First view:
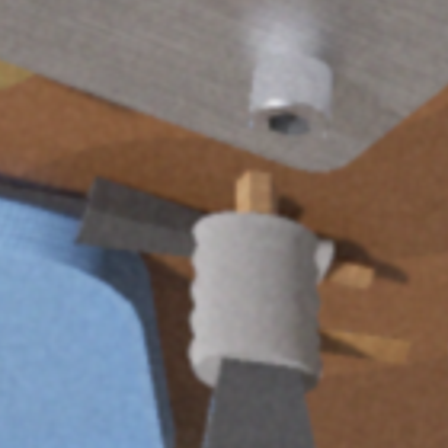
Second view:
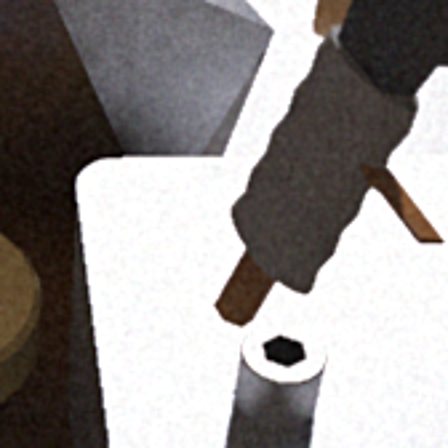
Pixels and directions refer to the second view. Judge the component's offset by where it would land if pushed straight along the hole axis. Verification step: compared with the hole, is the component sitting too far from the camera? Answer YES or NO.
NO
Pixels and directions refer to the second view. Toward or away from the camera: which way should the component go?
Away from the camera
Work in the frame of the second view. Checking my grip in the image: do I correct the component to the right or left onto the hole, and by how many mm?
Right, 6 mm
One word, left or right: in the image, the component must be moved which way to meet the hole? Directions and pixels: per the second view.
right
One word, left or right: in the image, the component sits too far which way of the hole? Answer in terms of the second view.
left
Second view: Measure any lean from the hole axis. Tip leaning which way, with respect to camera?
Toward the camera.
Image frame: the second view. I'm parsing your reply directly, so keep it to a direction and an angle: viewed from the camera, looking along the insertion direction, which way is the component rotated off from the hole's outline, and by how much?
counterclockwise 18°
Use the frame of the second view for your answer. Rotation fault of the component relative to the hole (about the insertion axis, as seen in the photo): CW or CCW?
CCW
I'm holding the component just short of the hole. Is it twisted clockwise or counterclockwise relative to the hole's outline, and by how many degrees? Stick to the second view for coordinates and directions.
Counterclockwise, 18 degrees.
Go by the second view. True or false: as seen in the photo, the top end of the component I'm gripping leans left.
False
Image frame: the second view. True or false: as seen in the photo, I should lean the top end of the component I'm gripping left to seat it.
True
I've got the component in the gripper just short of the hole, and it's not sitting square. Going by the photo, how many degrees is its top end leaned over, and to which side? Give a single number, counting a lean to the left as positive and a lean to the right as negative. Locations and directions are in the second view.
-18°
